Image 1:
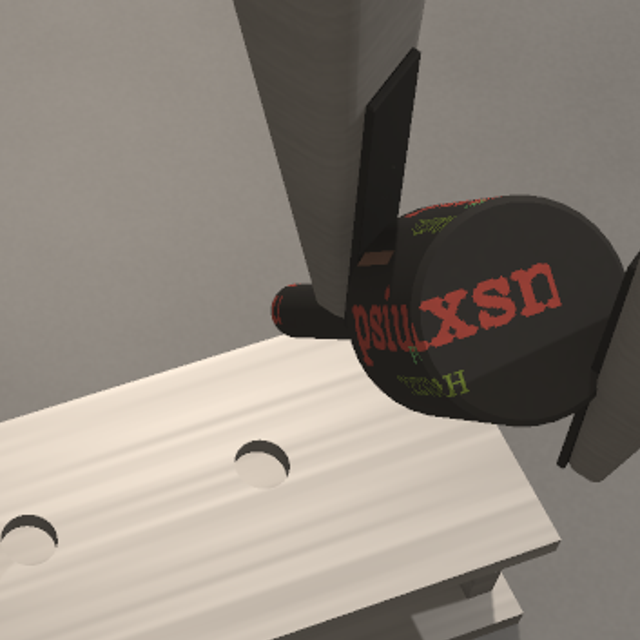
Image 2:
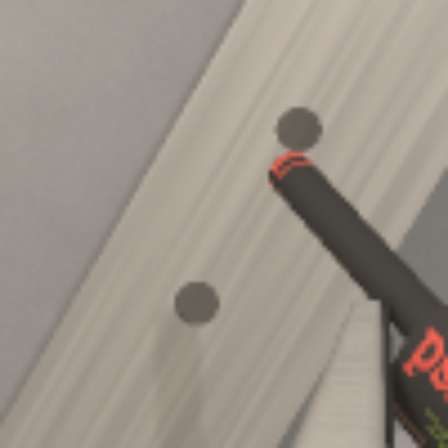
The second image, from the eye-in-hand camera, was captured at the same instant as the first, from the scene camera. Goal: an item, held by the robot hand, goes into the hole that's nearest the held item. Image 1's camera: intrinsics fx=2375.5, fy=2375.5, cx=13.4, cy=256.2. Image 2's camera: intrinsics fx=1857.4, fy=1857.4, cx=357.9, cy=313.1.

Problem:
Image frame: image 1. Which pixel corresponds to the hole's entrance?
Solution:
[262, 464]
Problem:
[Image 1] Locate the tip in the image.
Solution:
[297, 310]
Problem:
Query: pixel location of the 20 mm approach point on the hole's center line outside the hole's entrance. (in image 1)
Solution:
[289, 362]
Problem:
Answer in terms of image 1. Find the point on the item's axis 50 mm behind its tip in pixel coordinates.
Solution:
[496, 310]
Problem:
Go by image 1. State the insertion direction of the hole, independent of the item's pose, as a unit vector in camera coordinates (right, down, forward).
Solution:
[-0.05, 0.56, 0.83]
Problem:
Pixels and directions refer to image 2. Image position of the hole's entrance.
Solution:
[299, 129]
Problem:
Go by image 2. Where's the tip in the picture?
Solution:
[289, 172]
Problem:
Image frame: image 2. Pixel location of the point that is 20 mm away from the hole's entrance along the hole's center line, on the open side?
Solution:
[293, 147]
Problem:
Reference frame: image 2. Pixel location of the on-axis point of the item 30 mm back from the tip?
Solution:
[414, 311]
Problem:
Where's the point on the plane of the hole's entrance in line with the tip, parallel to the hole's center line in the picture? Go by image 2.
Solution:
[298, 141]
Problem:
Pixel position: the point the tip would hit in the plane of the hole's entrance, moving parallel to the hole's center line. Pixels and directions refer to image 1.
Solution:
[253, 473]
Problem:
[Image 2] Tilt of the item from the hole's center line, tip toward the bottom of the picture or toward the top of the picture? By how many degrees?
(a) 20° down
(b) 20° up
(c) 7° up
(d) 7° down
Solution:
b
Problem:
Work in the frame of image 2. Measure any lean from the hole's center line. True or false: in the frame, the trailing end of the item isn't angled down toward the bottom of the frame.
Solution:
False
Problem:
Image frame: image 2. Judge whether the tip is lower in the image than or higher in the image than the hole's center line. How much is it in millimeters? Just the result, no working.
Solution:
Lower, 1 mm
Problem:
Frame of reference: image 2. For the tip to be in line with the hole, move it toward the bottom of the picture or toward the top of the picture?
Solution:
Up
